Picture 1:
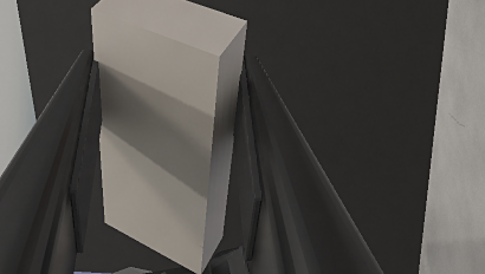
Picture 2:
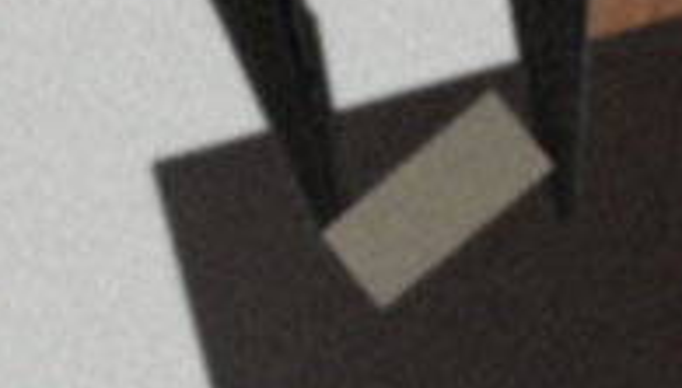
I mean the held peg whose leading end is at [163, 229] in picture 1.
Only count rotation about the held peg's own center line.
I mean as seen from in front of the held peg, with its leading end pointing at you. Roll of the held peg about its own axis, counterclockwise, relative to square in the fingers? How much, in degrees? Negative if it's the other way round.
29
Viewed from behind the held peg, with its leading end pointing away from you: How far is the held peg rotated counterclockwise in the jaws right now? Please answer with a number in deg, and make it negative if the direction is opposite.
-29
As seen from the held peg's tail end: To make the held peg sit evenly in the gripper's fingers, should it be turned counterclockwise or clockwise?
Counterclockwise
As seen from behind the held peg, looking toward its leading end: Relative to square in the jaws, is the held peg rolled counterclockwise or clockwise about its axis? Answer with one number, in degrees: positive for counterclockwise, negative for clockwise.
-29
